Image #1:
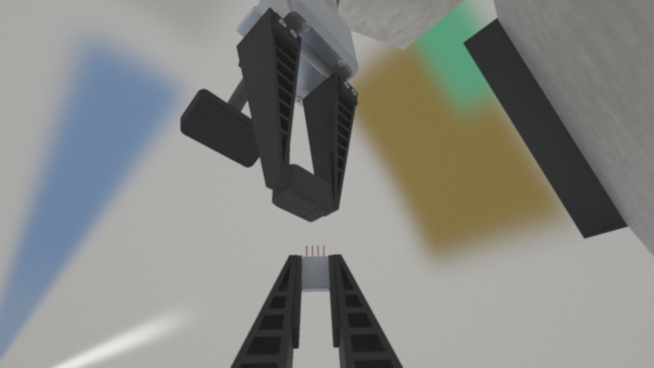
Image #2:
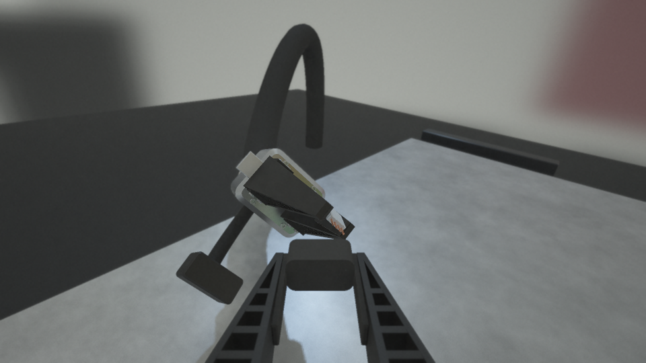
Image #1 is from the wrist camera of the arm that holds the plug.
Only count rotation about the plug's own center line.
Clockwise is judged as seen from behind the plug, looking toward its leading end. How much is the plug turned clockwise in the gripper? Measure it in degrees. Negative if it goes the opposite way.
0.0
